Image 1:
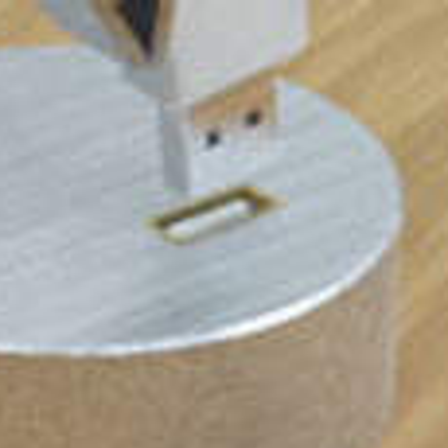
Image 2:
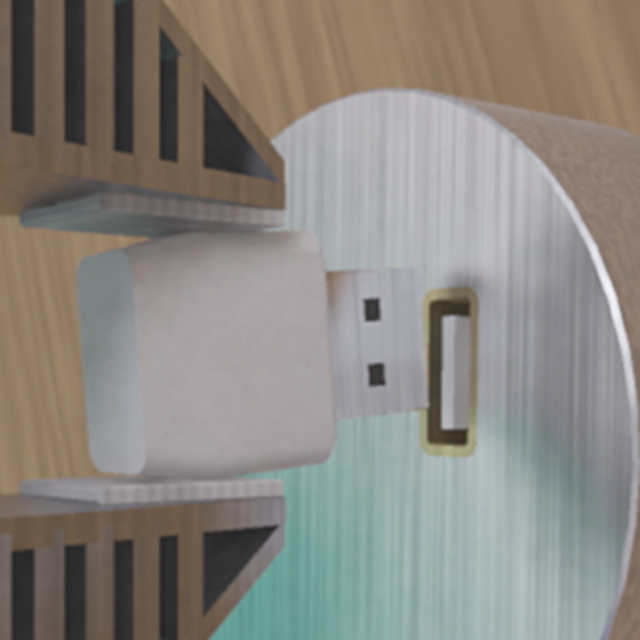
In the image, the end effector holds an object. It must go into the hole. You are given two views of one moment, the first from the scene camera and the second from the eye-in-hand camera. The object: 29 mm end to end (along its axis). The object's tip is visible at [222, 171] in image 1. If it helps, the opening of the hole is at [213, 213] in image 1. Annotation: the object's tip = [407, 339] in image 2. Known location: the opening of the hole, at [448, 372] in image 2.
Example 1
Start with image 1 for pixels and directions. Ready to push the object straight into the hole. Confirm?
Not yet. Swing the object's tail end 4.2° to the right and 3.6° away from the viewer, pivoting on its leading end. Move the object 0.8 mm to the left and 3.3 mm toward the viewer. Then slide it straight in.
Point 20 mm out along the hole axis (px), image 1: [215, 25]
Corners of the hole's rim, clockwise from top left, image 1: [149, 223], [245, 186], [277, 204], [181, 242]
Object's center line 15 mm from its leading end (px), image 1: [212, 35]
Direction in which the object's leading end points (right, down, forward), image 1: [0.05, 0.73, 0.68]
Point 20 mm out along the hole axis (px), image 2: [259, 366]
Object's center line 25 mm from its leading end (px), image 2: [158, 359]
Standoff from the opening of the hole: 2.9 mm
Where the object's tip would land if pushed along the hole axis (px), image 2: [432, 340]
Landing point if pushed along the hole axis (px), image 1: [222, 198]
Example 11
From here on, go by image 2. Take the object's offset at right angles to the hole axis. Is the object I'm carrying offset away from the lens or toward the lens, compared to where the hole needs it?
It's offset away from the lens.
